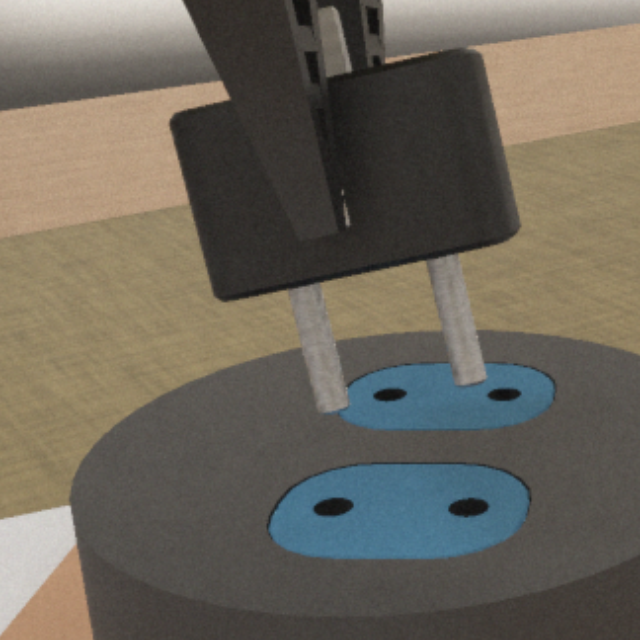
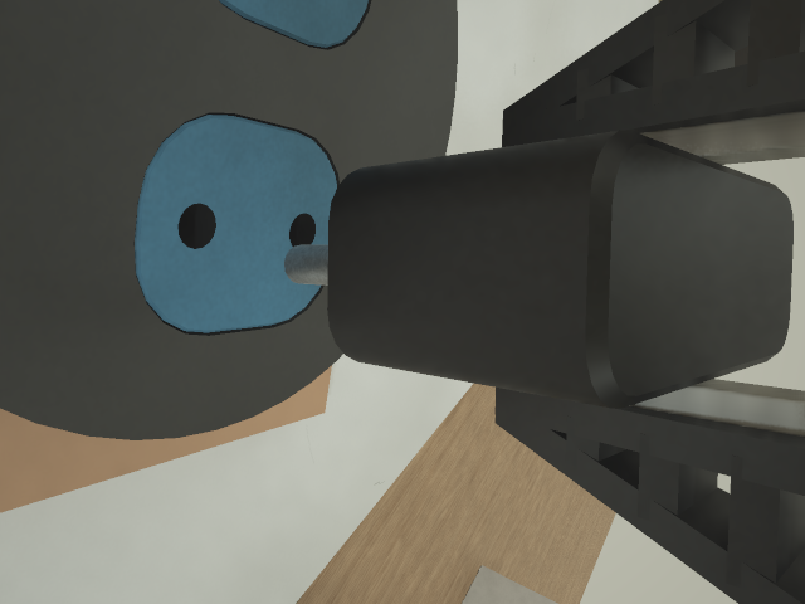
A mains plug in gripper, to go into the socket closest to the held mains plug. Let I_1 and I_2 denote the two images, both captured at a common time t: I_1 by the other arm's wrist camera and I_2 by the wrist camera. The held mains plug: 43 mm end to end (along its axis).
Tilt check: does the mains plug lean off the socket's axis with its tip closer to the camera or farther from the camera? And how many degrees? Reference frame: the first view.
13° closer
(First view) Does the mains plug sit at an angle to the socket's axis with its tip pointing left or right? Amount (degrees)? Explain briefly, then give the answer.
Tip at (403, 398)
30 mm back along its center line: (349, 177)
If it were straight, that would be at (384, 178)
The difference has a component of 35.8 px left
At about 7.89 px/mm, that's 35.8 / 7.89 = 4.5 mm
Its tail end leans asin(4.5 / 30) = 9° that way, so its tip points right
Final answer: 9° right
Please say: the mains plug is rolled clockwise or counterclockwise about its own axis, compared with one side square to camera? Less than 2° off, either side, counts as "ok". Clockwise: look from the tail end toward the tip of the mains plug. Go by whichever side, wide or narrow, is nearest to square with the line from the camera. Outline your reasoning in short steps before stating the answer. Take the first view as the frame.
Across its tip, its midline runs from (320, 414) to (486, 381)
Square to the camera, that would run from (317, 419) to (487, 377)
So it's rolled about 15° clockwise
Final answer: Clockwise
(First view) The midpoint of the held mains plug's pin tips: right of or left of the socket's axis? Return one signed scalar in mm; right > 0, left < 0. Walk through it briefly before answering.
Tip at (403, 398), socket at (400, 507)
Gap along the axis ≈ 17.1 mm
Pushed straight in, it lands at (412, 512)
Its miss has a component of 11.1 px right
Scale that way ≈ 7.33 px/mm
Offset = 11.1 / 7.33 = 1.5 mm
Final answer: 1.5
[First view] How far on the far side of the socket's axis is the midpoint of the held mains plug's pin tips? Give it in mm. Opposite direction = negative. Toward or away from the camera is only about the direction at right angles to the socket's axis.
-2.0
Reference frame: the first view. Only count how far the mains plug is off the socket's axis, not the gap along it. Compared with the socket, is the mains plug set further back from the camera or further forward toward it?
Further forward
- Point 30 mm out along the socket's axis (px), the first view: (383, 302)
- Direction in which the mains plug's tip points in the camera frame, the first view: [0.21, 0.97, 0.15]
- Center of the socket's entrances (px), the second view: (255, 229)
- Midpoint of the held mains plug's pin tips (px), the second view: (360, 265)
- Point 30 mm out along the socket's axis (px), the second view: (443, 274)
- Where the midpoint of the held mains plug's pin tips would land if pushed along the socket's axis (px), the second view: (264, 241)
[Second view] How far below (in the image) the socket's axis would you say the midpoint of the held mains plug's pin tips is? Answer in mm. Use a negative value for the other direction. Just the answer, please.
1.3
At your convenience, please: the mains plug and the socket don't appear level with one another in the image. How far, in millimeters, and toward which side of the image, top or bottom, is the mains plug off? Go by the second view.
Toward the bottom, 1.3 mm
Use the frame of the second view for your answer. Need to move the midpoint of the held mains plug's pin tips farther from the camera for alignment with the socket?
No
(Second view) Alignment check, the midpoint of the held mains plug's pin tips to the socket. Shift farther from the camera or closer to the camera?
Closer
